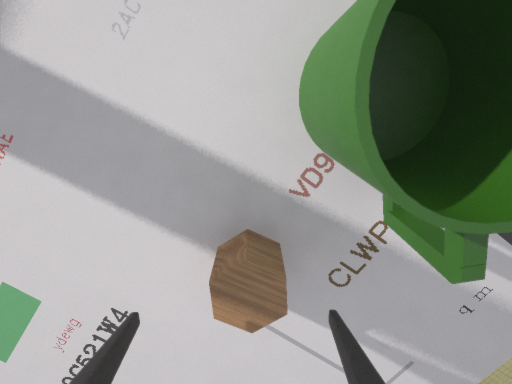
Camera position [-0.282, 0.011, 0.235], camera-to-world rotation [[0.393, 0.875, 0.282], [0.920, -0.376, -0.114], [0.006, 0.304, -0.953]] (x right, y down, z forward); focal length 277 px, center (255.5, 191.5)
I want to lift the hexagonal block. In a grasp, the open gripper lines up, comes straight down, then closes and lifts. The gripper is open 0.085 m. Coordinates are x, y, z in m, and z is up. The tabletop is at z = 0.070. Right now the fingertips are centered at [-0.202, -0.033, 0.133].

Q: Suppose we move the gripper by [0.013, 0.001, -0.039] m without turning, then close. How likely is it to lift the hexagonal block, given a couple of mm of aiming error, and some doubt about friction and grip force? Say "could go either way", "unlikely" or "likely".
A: likely

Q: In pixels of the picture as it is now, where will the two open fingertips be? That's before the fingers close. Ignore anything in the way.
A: [177, 285] and [319, 283]

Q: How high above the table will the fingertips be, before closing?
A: 0.024 m

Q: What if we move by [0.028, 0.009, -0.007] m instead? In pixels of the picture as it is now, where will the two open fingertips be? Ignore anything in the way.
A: [189, 344] and [359, 342]

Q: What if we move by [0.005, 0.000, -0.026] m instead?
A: [163, 289] and [319, 287]

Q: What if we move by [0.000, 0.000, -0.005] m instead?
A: [143, 310] and [326, 307]

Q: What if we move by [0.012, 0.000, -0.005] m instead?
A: [156, 328] and [333, 326]

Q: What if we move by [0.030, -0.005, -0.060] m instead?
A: [189, 288] and [313, 286]

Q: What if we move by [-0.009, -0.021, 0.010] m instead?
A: [73, 336] and [279, 333]
